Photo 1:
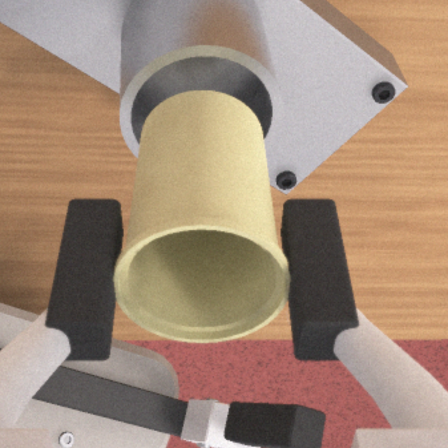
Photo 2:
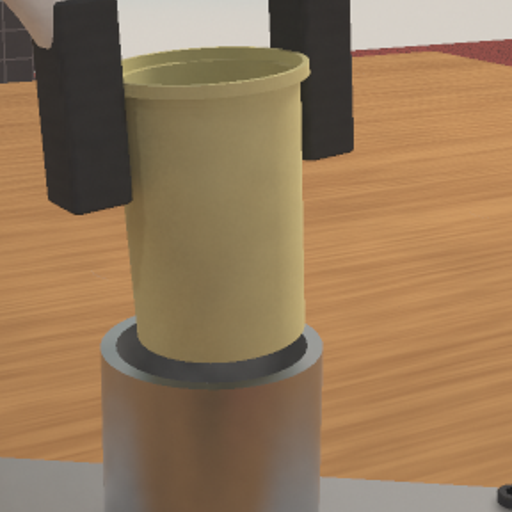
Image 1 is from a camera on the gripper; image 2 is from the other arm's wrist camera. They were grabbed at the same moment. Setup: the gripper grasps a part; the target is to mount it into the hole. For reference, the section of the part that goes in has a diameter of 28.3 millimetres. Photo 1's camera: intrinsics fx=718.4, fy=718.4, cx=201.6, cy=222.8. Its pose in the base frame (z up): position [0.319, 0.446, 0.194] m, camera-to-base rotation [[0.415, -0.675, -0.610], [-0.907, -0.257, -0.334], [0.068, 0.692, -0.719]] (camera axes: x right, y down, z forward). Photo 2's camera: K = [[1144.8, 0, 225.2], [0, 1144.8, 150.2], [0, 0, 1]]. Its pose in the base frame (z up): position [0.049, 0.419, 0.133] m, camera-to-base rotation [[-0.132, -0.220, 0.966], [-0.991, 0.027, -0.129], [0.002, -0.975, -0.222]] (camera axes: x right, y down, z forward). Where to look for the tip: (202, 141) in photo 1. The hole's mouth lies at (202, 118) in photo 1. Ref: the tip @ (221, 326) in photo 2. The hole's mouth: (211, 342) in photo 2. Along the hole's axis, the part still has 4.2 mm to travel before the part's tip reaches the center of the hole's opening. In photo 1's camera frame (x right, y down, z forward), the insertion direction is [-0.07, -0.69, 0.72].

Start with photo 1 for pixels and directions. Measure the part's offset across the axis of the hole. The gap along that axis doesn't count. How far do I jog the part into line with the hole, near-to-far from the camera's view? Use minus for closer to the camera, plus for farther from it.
-3.5 mm
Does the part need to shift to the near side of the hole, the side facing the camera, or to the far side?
near
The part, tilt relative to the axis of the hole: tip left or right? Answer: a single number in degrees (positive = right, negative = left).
+4
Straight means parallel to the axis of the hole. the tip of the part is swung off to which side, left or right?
right
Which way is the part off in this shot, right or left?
It's off to the left.
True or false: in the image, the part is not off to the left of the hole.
False
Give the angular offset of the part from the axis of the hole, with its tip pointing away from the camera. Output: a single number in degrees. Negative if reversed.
0
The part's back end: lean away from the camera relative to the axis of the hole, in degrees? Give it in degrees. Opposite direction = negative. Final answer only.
0
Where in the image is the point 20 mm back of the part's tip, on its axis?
(202, 199)
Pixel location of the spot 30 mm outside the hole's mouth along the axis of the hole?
(212, 205)
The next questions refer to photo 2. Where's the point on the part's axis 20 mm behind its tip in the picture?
(214, 213)
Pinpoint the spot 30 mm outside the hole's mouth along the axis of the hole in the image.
(211, 174)
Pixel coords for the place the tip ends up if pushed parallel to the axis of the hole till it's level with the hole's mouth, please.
(221, 349)
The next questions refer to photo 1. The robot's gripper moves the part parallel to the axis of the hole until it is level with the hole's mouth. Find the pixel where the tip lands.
(200, 130)
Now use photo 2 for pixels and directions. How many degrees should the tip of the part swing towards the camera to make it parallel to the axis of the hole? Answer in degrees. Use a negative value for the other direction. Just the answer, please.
+2
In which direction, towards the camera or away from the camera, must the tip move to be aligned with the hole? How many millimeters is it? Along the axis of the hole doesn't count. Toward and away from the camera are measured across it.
3.2 mm away
